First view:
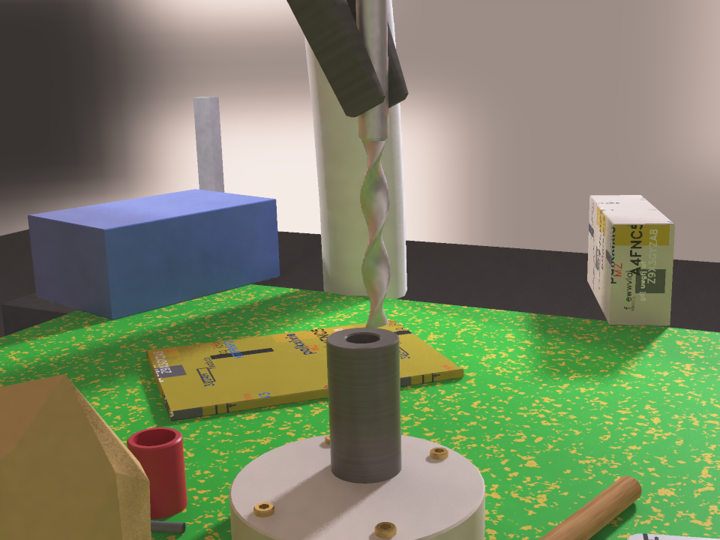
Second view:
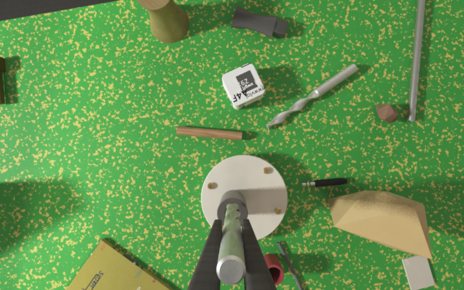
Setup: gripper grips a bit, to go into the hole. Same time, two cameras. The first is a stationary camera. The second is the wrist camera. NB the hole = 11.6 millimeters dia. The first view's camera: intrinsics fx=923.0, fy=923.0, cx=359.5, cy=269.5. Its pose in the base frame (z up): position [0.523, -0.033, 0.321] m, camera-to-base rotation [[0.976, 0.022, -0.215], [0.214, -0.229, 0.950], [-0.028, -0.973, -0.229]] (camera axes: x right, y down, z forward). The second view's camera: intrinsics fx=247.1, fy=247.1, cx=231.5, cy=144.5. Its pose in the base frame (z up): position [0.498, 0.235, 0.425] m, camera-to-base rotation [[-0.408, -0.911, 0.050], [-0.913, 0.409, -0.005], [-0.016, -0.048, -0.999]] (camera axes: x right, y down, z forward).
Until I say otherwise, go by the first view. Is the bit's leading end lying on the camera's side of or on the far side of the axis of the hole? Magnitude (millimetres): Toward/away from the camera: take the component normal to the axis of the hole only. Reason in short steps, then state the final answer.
The first view: leading end at [376, 325], hole at [362, 337]
The second view: leading end at [232, 206], hole at [232, 213]
Let g be the gap along the axis, d the offset away from the first view's camera, and s the offset to the right in the first view
s ≈ 4.8 mm
In the first view it looks 3.9 mm out along the axis: 0.95 g + 0.3 d = 3.9
In the second view it looks 0.0 mm across the axis (right is positive): -0.77 d - 0.64 s = 0.0
Solving: g = 5.4 mm, d = -4.0 mm
=> 4.0 mm to the camera's side
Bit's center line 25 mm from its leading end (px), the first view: [375, 251]
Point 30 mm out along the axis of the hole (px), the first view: [360, 250]
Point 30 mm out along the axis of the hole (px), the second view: [231, 223]
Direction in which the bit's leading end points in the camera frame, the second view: [0.01, 0.06, 1.00]
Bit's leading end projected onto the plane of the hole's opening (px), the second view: [232, 205]
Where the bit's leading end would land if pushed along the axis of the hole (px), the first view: [377, 341]

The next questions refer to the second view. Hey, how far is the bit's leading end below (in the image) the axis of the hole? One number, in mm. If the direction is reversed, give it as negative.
-6.3

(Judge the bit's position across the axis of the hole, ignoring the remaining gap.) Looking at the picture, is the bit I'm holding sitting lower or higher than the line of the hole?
higher
